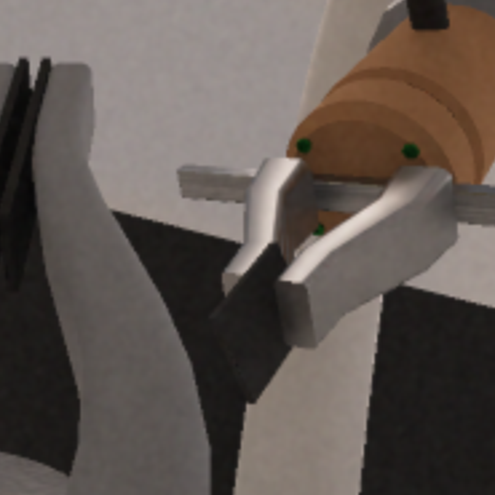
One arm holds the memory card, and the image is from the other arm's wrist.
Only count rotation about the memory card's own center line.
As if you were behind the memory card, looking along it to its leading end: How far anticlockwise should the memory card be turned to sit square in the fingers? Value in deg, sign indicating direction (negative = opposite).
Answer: 13
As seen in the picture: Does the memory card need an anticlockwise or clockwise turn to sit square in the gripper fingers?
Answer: clockwise
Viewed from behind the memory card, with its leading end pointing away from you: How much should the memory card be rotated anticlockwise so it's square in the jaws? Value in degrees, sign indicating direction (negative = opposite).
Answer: 13
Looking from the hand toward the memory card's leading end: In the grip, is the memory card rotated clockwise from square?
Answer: yes
